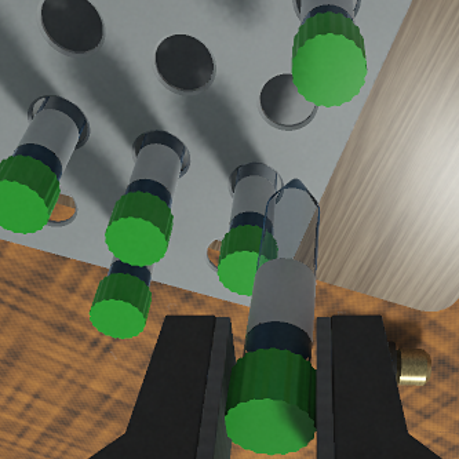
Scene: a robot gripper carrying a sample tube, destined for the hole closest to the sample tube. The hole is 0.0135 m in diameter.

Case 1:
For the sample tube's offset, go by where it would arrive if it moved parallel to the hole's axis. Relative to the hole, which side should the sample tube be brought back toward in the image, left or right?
Left
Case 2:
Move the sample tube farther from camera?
No
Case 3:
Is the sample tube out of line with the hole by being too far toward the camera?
No
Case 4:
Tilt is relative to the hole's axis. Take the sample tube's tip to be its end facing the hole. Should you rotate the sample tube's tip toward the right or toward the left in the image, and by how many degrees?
Toward the left, 2°
